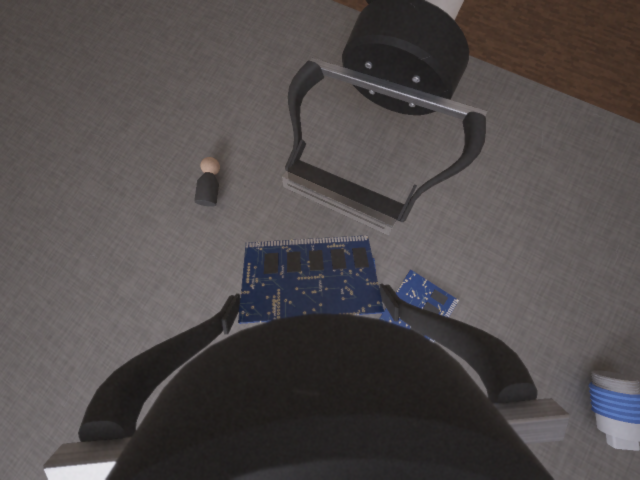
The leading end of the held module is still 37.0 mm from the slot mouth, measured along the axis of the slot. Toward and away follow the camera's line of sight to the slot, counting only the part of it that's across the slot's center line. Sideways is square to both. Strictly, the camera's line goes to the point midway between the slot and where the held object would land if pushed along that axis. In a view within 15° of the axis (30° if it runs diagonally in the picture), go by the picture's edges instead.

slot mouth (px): (333, 205)
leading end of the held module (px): (307, 239)
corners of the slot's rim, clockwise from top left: (288, 183), (383, 226), (382, 228), (288, 185)
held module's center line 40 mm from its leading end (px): (310, 296)
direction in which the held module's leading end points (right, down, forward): [-0.08, -0.84, 0.54]
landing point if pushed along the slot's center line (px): (333, 202)
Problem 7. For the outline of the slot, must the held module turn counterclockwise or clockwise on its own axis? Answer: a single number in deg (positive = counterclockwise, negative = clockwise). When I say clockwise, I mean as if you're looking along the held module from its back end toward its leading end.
-2
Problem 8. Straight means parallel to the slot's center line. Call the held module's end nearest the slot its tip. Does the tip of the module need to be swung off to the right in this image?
Yes.
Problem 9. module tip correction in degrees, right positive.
32
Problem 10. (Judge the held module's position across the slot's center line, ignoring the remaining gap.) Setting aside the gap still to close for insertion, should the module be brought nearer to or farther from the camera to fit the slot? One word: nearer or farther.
farther
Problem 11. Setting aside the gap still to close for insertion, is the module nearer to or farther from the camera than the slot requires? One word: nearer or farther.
nearer
